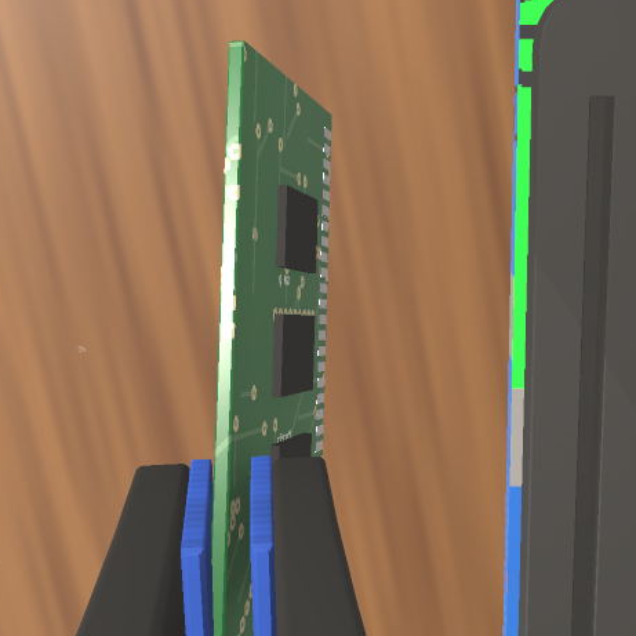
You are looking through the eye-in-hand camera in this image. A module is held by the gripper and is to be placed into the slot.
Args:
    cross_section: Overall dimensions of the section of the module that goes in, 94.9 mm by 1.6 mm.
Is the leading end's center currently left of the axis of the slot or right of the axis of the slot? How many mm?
Left, 38 mm
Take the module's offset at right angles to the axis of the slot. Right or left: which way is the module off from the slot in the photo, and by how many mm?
Left, 38 mm
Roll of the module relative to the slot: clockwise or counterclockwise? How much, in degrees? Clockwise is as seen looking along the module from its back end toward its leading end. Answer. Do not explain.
0°
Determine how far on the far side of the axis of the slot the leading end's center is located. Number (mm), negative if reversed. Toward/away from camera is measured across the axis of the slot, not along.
-8
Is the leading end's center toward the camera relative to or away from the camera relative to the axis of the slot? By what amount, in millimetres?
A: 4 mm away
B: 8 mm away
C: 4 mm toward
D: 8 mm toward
D
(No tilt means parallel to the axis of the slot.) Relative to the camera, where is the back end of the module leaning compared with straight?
Toward the camera
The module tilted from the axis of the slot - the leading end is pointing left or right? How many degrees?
Right, 8°
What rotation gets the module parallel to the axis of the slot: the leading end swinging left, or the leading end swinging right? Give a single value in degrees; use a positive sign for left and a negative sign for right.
+8
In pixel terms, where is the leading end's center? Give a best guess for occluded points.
(316, 479)
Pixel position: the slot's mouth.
(590, 430)
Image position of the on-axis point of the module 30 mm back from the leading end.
(241, 522)
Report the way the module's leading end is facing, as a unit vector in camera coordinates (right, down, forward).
[0.19, 0.08, 0.98]
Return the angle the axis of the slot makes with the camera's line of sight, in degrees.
24°
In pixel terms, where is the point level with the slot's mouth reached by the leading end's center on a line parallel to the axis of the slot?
(323, 426)
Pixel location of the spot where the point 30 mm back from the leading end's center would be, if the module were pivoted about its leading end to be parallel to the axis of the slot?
(298, 604)
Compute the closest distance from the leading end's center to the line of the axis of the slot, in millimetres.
39 mm
